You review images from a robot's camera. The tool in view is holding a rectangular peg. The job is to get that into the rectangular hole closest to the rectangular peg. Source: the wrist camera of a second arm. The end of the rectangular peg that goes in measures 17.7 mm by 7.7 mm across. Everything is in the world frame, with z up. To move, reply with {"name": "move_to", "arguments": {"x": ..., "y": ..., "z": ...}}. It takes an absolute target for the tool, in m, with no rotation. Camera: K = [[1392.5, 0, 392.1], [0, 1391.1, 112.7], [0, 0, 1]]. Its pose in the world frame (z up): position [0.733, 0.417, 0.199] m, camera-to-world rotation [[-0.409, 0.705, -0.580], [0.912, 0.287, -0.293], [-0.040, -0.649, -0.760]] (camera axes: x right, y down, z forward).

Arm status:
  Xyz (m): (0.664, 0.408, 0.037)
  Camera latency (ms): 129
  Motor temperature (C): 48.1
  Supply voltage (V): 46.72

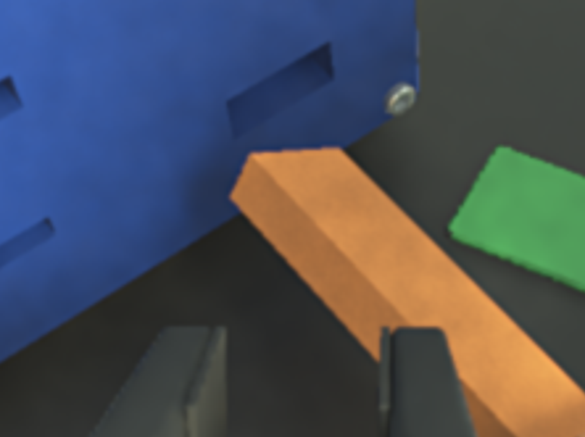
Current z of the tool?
0.037 m

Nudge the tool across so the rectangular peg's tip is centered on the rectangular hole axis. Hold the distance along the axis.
{"name": "move_to", "arguments": {"x": 0.656, "y": 0.412, "z": 0.037}}

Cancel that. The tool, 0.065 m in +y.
{"name": "move_to", "arguments": {"x": 0.664, "y": 0.473, "z": 0.037}}
